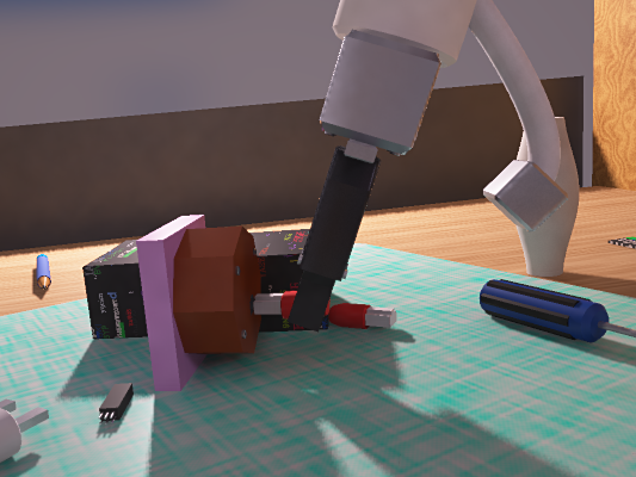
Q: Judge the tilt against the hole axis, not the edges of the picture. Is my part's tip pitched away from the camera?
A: Yes.
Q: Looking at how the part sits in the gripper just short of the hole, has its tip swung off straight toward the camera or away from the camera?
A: Its tip has swung 5° away from the camera.
